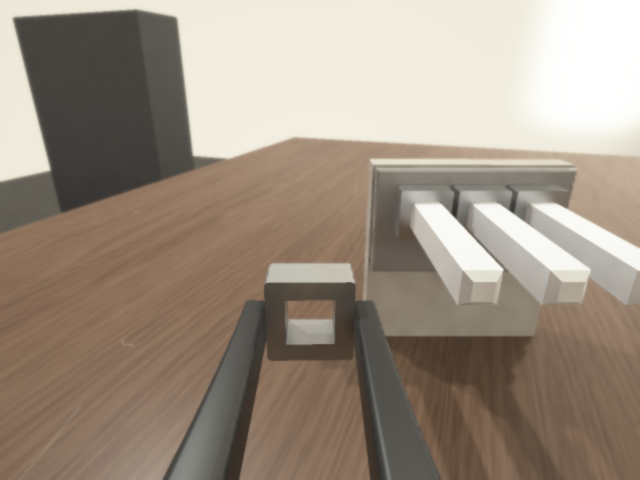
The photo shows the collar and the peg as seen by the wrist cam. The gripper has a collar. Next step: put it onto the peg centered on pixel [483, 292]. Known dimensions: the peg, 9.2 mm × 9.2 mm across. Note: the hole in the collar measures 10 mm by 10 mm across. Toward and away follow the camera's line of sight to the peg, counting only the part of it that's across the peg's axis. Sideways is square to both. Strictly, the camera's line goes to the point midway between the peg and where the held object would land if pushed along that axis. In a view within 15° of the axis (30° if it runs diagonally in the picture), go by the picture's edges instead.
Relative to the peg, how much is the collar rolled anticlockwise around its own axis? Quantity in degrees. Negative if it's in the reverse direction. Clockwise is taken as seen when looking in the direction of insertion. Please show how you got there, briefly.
Across its leading end, its midline runs from (270, 300) to (350, 299)
Matched to the peg, that would run from (270, 300) to (350, 299)
So it's rolled about 0°
So: 0
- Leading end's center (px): (310, 299)
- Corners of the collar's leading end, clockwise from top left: (268, 263), (351, 262), (349, 334), (271, 334)
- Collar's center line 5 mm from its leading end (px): (310, 311)
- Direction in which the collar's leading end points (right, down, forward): [-0.02, -0.33, 0.94]
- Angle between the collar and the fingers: 4°
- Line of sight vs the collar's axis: 28°
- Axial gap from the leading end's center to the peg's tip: 1.6 mm
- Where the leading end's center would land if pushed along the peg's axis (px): (310, 296)
